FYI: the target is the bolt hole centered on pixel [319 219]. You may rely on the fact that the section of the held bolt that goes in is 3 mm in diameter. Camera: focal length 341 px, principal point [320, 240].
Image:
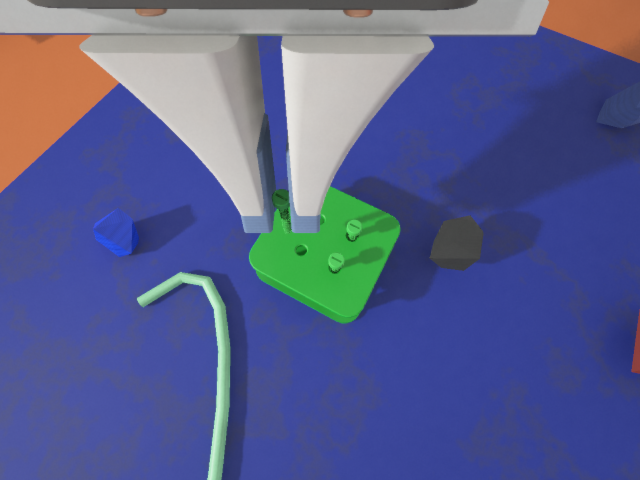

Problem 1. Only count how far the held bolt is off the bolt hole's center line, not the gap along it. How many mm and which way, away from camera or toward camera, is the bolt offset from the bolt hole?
9.2 mm toward the camera.

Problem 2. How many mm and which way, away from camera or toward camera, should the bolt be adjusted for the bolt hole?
9.2 mm away from the camera.

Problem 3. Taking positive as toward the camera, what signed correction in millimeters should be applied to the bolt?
-9.2 mm

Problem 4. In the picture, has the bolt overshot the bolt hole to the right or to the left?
It has overshot to the left.

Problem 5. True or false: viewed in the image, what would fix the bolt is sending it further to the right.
True
